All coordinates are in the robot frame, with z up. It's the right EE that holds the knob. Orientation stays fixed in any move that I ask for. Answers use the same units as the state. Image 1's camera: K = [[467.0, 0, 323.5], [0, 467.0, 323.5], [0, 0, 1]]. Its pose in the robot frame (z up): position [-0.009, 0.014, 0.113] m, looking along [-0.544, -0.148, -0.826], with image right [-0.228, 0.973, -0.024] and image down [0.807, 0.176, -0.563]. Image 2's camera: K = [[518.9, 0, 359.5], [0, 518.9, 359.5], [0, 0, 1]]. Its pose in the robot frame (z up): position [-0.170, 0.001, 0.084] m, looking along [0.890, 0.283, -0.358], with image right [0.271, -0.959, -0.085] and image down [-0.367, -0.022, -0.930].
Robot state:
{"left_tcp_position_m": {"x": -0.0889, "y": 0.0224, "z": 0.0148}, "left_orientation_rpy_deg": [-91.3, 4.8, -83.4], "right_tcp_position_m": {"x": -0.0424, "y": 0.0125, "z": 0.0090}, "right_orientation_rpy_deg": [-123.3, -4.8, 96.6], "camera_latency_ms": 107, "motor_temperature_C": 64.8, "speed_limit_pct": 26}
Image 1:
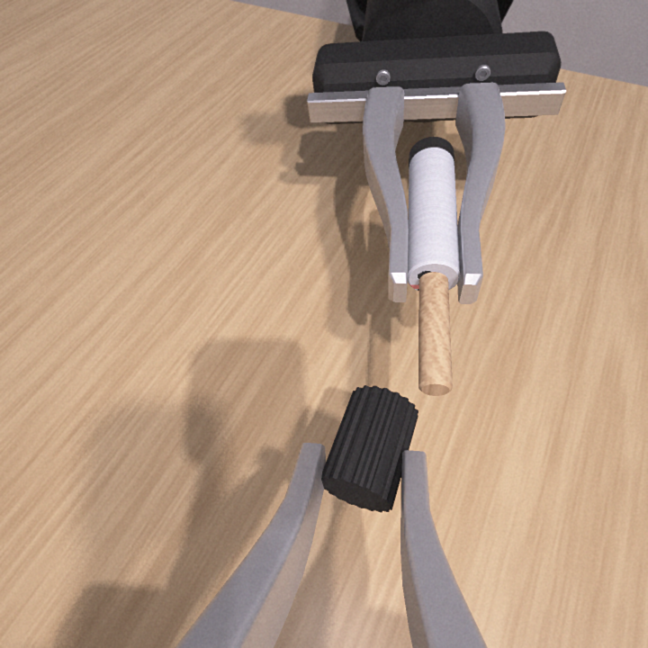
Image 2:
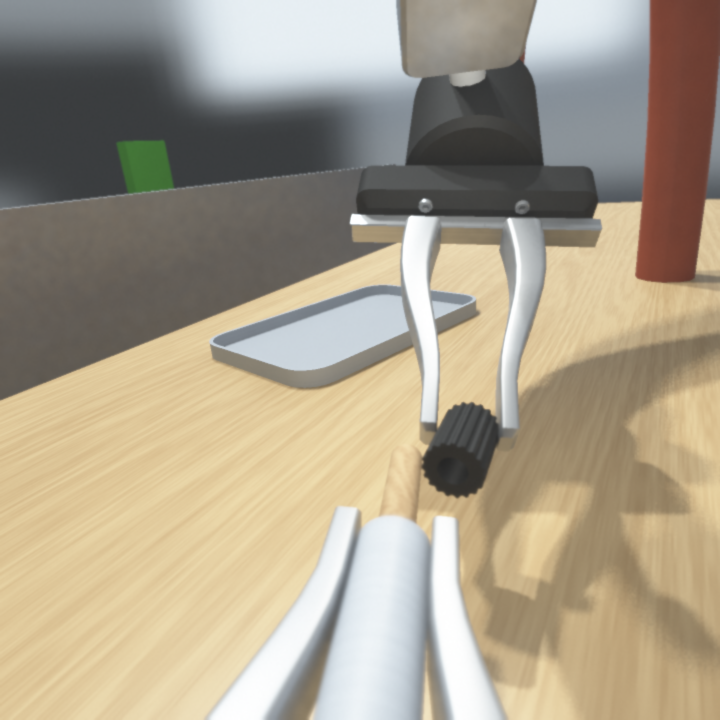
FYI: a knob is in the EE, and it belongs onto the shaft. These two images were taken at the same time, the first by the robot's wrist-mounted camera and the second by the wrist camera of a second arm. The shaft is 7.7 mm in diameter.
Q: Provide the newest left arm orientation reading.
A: [-91.3, 4.8, -83.4]
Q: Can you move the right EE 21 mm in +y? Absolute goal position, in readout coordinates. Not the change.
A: {"x": -0.0424, "y": 0.0335, "z": 0.0090}
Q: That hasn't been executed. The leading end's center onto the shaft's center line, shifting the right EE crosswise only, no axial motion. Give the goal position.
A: {"x": -0.0436, "y": 0.0235, "z": 0.0145}
